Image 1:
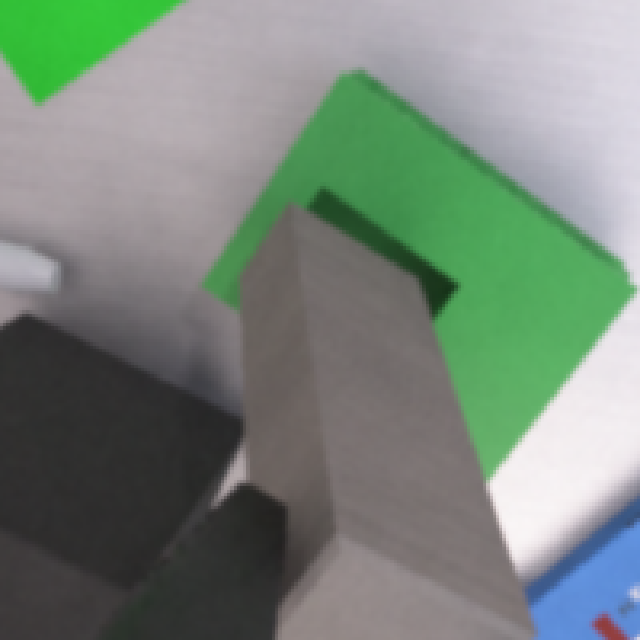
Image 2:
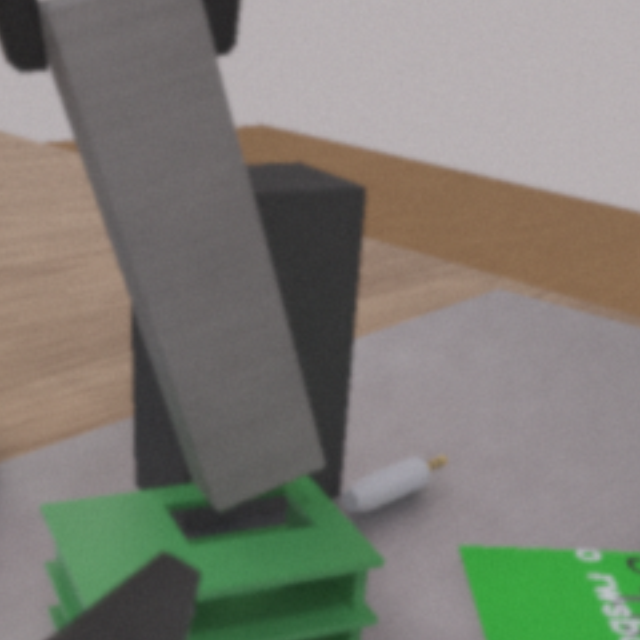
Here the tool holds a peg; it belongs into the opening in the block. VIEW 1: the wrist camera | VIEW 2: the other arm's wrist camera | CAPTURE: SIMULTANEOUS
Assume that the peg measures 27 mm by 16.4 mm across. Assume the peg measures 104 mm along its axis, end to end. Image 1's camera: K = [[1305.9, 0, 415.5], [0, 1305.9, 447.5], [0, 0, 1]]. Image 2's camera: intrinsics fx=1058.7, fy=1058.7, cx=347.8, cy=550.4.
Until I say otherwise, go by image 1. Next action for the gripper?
Tilt the peg's back end 11.3° to the left and 13.0° toward the top of the picture, pivoting on its tip. Shift the peg 4.7 mm to the right and 2.3 mm toward the bottom of the picture. Then guide it straight in.
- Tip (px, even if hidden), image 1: (329, 275)
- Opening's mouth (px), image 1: (360, 280)
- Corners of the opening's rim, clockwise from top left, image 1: (322, 185), (460, 285), (397, 371), (261, 275)
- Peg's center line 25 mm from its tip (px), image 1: (340, 335)
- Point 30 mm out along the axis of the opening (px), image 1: (340, 312)
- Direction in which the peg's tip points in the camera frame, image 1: [-0.13, -0.50, 0.86]
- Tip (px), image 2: (260, 479)
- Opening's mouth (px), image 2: (239, 515)
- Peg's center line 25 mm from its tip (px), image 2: (230, 382)
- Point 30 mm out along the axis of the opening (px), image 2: (243, 394)
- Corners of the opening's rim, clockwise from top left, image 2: (162, 504), (284, 487), (317, 526), (189, 546)
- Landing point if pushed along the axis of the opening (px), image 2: (259, 510)
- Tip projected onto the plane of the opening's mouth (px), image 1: (334, 267)
